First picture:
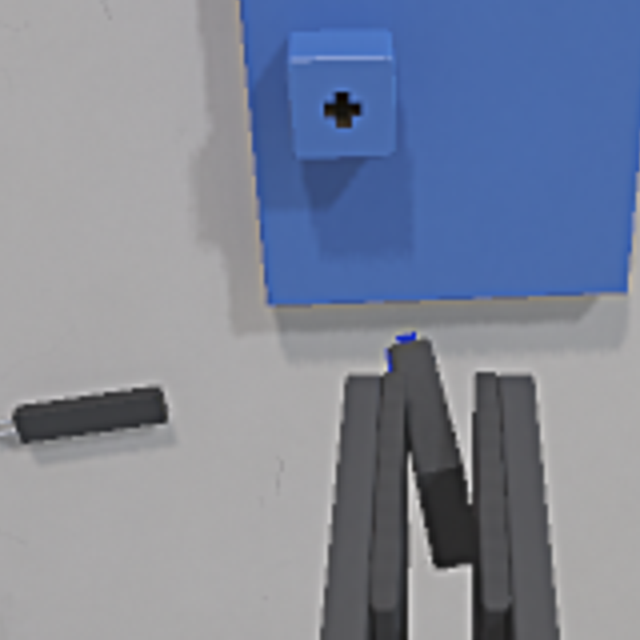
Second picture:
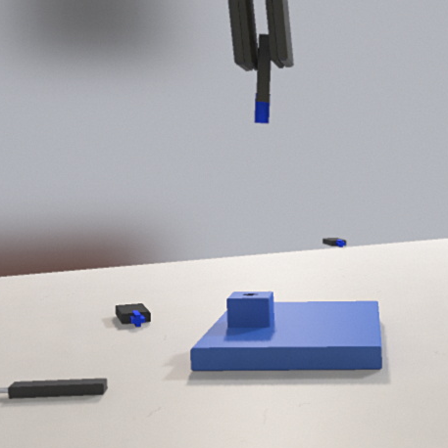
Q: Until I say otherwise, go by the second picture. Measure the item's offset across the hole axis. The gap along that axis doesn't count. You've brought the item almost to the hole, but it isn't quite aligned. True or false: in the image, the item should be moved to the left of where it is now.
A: True
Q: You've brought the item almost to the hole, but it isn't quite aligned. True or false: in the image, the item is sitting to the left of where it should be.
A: False
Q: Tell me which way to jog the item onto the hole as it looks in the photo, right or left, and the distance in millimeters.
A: Left, 5.9 millimeters
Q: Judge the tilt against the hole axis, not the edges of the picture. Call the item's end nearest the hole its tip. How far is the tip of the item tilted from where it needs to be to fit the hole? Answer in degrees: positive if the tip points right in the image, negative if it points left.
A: -4.2°
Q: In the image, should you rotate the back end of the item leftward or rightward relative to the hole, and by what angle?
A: Leftward, 4.2°
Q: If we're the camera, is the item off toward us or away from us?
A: toward us
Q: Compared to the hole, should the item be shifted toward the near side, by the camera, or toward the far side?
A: Toward the far side, 3.5 mm.
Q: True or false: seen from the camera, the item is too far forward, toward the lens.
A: True
